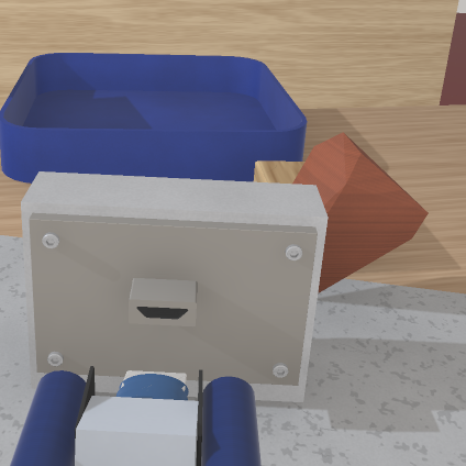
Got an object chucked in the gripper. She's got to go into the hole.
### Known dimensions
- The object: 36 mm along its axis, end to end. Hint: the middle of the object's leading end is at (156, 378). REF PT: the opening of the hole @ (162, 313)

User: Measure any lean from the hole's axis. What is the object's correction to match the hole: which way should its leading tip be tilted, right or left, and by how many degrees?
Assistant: Left, 3.2 degrees

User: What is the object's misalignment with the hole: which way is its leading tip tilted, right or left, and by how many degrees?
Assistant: Right, 3.2 degrees

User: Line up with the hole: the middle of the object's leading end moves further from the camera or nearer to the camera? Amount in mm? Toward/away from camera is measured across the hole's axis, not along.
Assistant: 3.9 mm further

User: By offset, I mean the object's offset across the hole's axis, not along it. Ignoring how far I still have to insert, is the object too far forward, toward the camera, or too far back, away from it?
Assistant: It's too far forward.

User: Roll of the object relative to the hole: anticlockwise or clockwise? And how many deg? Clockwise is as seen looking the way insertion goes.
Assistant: 1.1° anticlockwise

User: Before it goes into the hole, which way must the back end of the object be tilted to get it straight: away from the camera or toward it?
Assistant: The back end must be tilted 20.2° away from the camera.

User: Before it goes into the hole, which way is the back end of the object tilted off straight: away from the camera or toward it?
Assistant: The back end is tilted 20.2° toward the camera.
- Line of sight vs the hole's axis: 36.3°
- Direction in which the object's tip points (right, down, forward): [0.04, -0.01, 1.00]
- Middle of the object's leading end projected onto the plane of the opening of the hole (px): (164, 299)
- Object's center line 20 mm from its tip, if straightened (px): (148, 457)
